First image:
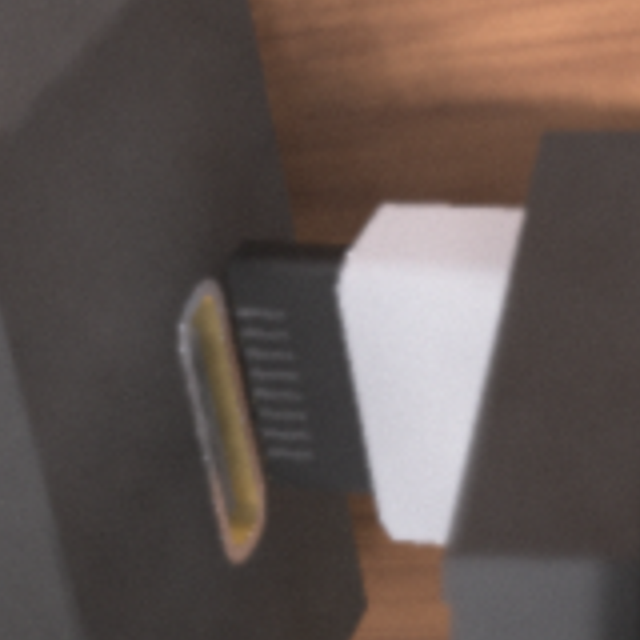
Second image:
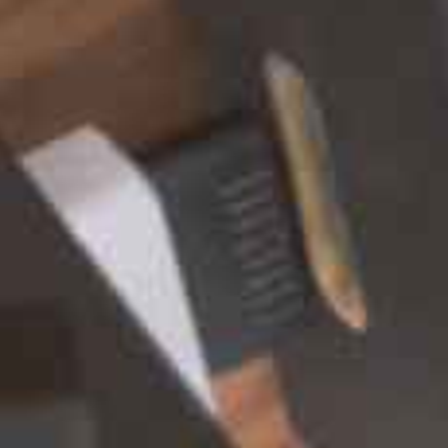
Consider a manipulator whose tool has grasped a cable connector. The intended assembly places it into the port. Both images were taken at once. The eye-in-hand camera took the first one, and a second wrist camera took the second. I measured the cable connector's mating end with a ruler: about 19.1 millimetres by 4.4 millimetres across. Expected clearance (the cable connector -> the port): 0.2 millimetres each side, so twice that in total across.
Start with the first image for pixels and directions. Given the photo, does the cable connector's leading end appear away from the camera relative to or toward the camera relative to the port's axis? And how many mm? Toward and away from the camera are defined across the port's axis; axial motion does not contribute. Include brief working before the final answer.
The first image: tip at (258, 365), port at (223, 423)
The second image: tip at (276, 219), port at (315, 193)
Let g be the gap along the axis, d the offset away from the first image's camera, and s the offset downward in the first image
s ≈ -4.2 mm
In the first image it looks 2.1 mm out along the axis: 0.91 g + 0.42 d + 0.01 s = 2.1
In the second image it looks 0.5 mm across the axis (down is positive): -0.96 d - 0.29 s = 0.5
Solving: g = 2.0 mm, d = 0.7 mm
=> away, 0.7 mm
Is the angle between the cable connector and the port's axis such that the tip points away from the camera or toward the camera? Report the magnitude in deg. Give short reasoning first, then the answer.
Tip at (258, 365)
10 mm back along its center line: (392, 373)
If it were straight, that would be at (392, 373)
The difference has a component of 0.4 px toward the camera
At about 5.21 px/mm, that's 0.4 / 5.21 = 0.1 mm
Its rear end leans asin(0.1 / 10) = 1° that way, so its tip points away from the camera
=> away, 1°
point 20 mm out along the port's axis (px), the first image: (495, 444)
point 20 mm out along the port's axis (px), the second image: (53, 315)
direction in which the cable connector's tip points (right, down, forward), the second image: [0.90, -0.41, 0.13]
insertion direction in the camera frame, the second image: [0.91, -0.40, 0.13]
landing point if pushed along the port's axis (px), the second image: (301, 208)
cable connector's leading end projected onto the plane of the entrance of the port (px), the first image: (233, 363)
